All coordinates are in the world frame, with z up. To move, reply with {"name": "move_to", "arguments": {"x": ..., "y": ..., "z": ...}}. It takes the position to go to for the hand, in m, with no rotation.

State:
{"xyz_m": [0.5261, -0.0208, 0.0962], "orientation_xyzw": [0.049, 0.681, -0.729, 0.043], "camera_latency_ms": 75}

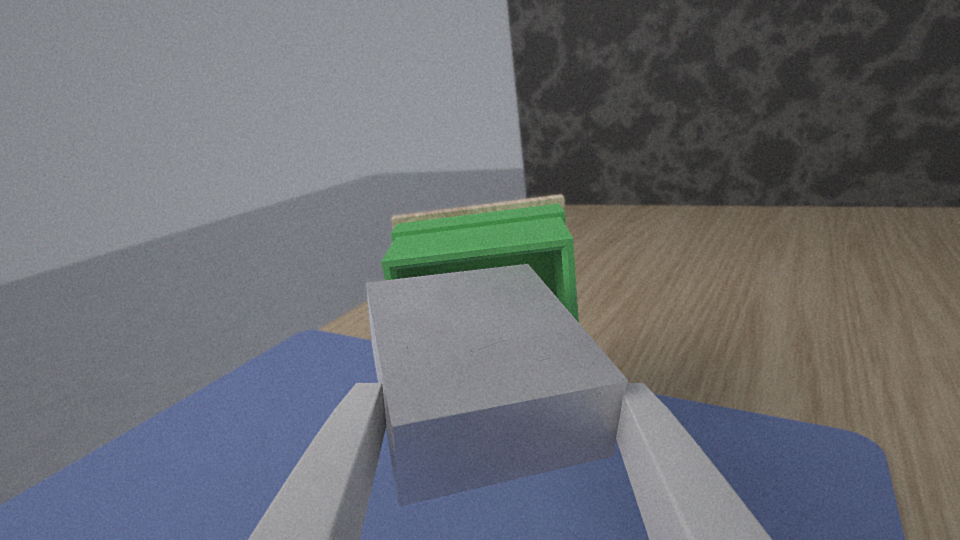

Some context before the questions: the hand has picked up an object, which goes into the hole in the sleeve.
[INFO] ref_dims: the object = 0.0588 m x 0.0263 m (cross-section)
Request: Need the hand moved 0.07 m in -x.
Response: {"name": "move_to", "arguments": {"x": 0.4561, "y": -0.0208, "z": 0.0962}}
